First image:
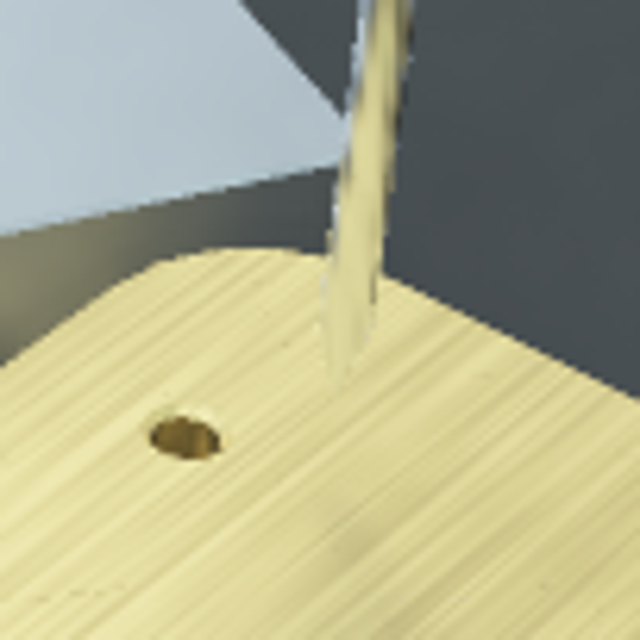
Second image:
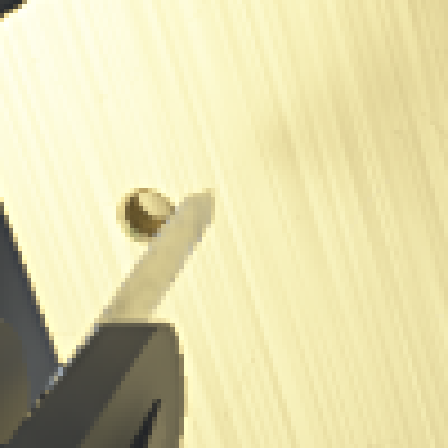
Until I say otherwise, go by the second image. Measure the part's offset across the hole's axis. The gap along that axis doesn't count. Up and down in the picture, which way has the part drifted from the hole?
Up
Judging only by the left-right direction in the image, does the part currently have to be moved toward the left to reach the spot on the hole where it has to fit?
Yes
